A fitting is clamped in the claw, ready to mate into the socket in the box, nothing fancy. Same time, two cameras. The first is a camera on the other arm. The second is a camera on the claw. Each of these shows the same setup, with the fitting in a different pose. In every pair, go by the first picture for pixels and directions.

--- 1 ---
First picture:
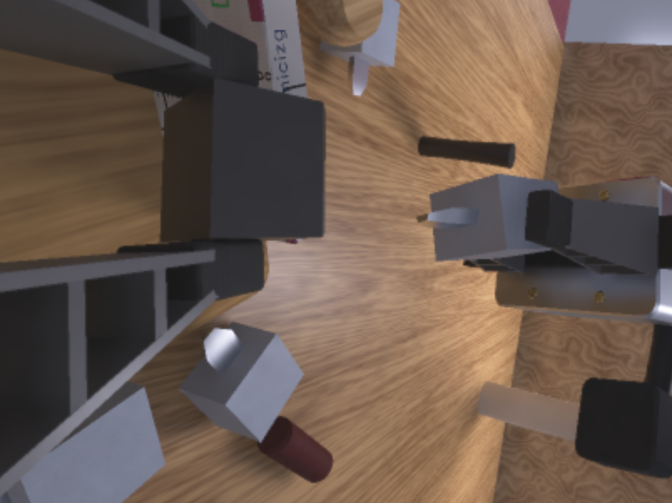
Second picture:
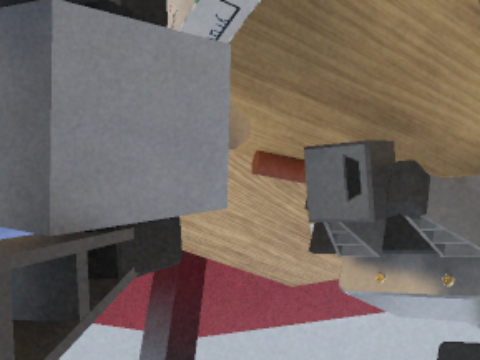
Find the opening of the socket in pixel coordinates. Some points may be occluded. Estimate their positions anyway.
(291, 208)

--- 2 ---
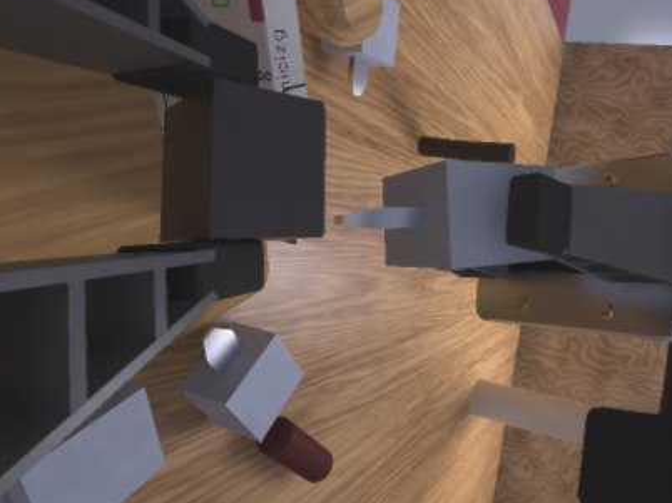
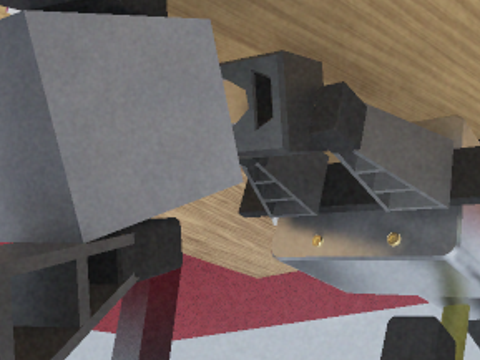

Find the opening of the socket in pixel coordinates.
(291, 208)

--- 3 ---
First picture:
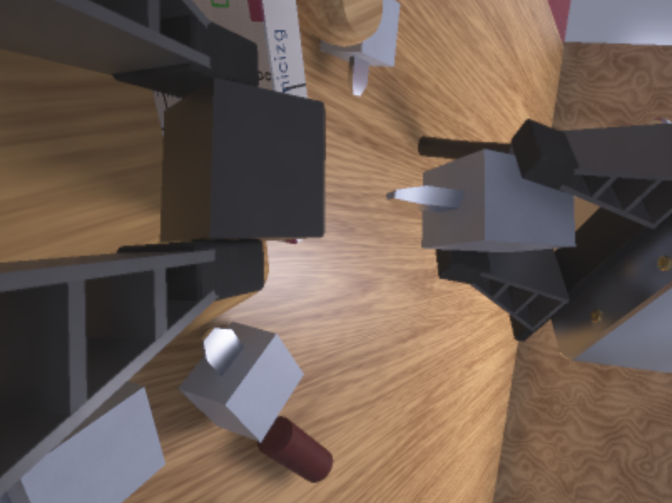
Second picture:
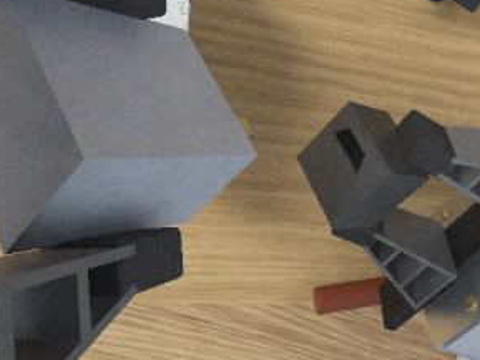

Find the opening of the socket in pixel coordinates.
(291, 208)
